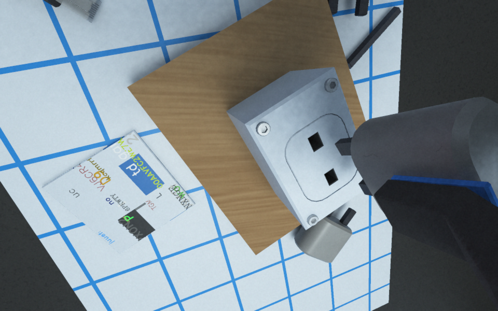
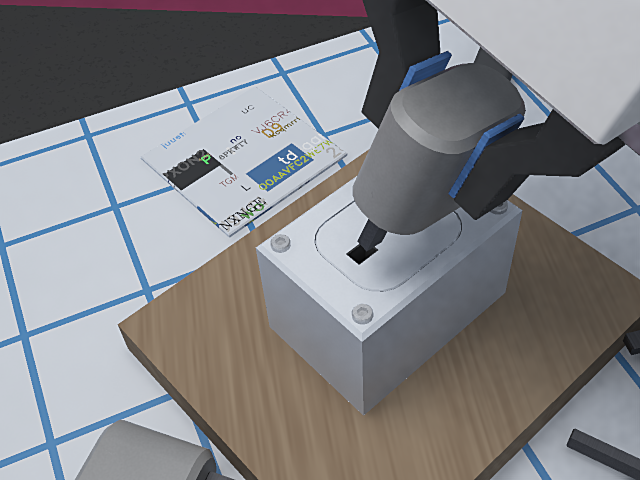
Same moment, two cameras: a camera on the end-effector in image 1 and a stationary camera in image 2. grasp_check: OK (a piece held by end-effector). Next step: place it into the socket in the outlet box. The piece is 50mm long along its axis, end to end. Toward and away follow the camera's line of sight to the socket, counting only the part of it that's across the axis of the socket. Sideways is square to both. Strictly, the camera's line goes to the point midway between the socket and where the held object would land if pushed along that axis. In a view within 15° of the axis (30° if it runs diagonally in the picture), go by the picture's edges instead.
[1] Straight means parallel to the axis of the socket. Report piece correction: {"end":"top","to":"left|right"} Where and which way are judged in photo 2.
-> {"end":"top","to":"left"}
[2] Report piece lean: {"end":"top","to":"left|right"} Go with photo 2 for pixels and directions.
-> {"end":"top","to":"right"}
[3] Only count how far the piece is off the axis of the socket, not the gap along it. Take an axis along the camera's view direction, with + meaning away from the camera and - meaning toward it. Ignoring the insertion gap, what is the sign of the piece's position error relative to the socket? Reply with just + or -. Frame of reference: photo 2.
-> -
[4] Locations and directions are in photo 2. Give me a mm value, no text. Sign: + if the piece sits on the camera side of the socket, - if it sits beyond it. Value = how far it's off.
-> 7.2
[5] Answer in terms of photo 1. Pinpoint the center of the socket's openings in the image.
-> (323, 160)
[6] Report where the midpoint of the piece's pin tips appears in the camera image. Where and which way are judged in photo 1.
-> (352, 167)
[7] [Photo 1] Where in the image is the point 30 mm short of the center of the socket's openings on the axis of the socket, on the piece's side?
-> (371, 186)
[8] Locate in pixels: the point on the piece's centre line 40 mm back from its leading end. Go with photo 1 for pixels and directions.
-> (458, 172)
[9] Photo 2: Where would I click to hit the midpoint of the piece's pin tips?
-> (394, 227)
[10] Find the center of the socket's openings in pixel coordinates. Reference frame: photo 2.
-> (388, 232)
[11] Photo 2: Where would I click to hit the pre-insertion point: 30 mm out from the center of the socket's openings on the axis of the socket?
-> (389, 162)
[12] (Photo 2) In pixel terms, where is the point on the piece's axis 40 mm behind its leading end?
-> (448, 128)
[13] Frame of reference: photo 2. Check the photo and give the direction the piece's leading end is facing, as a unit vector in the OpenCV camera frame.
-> [-0.27, 0.61, 0.75]
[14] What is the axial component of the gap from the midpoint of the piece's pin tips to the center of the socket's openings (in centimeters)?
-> 1.08 cm
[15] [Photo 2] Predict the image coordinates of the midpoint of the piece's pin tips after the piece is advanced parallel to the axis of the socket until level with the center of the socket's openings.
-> (394, 250)
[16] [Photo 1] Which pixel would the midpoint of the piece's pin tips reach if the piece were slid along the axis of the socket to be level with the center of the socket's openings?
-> (336, 159)
